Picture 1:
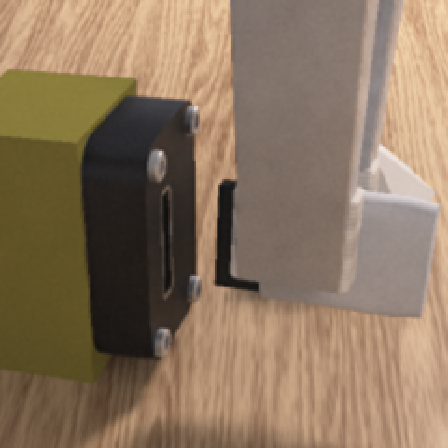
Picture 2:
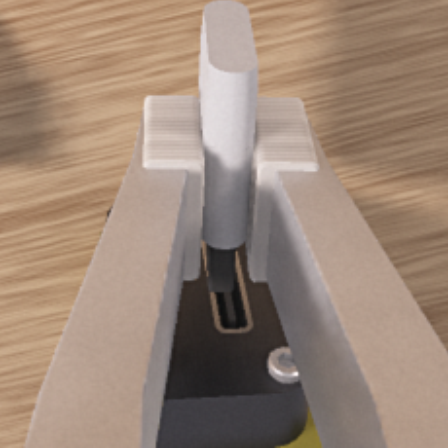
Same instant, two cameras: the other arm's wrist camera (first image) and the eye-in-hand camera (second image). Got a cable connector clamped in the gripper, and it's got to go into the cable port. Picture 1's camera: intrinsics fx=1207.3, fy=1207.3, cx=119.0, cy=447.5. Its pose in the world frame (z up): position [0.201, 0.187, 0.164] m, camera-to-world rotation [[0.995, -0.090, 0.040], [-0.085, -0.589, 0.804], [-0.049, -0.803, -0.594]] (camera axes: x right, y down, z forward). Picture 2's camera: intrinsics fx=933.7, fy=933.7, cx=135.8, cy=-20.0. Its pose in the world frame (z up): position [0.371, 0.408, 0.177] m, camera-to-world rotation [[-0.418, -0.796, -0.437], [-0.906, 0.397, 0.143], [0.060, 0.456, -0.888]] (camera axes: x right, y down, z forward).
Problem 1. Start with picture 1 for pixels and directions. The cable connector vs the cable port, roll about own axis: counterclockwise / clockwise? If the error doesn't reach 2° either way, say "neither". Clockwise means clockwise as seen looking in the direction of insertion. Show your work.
Across its tip, its midline runs from (216, 282) to (221, 181)
Matched to the cable port, that would run from (217, 281) to (219, 182)
So it's rolled about 5° clockwise
=> clockwise
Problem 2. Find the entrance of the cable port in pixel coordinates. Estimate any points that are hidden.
(166, 243)
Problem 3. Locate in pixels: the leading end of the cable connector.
(218, 233)
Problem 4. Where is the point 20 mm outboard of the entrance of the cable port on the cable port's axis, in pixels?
(248, 252)
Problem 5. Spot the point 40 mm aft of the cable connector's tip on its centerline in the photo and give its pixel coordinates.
(390, 257)
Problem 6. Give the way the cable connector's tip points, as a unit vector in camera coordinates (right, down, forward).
[-0.94, -0.19, 0.29]
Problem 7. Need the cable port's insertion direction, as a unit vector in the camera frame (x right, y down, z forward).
[-0.94, -0.16, 0.30]
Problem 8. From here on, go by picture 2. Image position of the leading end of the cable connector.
(217, 246)
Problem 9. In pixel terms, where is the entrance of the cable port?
(225, 280)
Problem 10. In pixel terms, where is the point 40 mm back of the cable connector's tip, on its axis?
(227, 76)
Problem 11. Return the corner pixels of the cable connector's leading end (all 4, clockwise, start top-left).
(202, 205), (225, 205), (233, 293), (208, 293)
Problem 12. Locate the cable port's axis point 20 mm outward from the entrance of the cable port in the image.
(229, 205)
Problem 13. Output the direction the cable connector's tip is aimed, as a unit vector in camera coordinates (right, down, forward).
[-0.01, 0.90, 0.44]
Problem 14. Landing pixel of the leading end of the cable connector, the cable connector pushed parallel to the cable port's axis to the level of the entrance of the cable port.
(215, 290)
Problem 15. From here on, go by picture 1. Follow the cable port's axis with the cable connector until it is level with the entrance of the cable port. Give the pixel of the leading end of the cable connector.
(169, 227)
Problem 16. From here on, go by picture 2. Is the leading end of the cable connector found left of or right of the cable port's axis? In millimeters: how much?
left, 2.0 mm
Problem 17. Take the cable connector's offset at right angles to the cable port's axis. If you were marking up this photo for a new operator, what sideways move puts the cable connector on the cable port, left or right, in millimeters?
Right, 2.0 mm
